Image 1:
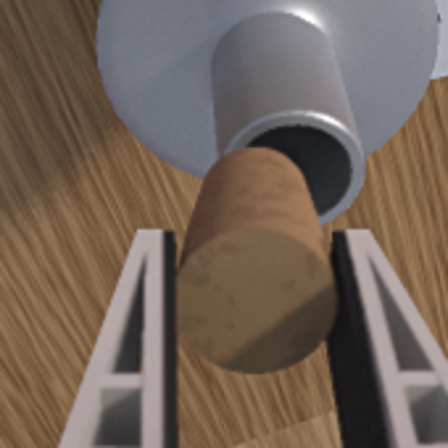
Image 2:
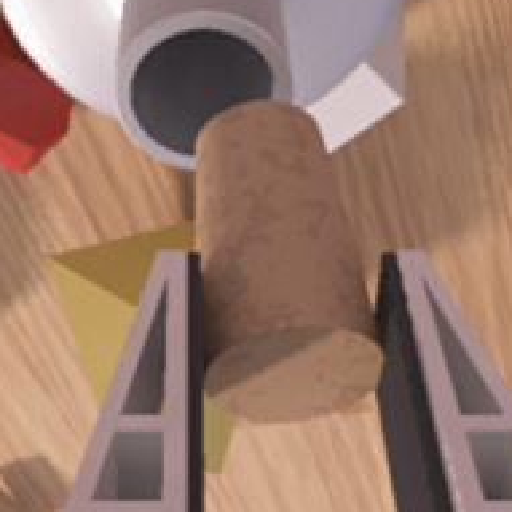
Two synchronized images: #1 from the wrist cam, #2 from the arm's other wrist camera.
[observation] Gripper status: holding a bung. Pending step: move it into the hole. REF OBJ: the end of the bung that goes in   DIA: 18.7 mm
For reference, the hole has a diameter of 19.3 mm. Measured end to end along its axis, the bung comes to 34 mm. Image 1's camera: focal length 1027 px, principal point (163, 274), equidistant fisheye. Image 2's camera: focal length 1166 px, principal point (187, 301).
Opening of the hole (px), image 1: (292, 175)
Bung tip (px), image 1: (254, 197)
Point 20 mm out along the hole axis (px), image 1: (306, 255)
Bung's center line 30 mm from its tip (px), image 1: (254, 287)
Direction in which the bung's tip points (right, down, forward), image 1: [0.08, -0.44, 0.89]
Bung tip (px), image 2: (258, 146)
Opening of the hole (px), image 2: (203, 95)
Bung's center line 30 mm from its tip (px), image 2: (289, 344)
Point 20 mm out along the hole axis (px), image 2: (204, 182)
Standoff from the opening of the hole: 8.9 mm
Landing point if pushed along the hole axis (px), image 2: (255, 109)
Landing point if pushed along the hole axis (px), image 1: (250, 164)
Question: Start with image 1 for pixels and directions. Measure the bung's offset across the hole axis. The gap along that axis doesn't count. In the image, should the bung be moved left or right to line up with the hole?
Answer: Right
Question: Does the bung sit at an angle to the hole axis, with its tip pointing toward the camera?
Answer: No
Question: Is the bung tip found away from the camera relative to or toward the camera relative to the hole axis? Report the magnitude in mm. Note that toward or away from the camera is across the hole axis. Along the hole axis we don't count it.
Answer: Toward, 3.4 mm
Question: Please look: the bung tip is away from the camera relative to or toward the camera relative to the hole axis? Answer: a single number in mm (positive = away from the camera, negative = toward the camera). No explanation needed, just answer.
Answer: -3.4
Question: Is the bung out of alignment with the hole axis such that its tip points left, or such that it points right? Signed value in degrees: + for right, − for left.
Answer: 1.9
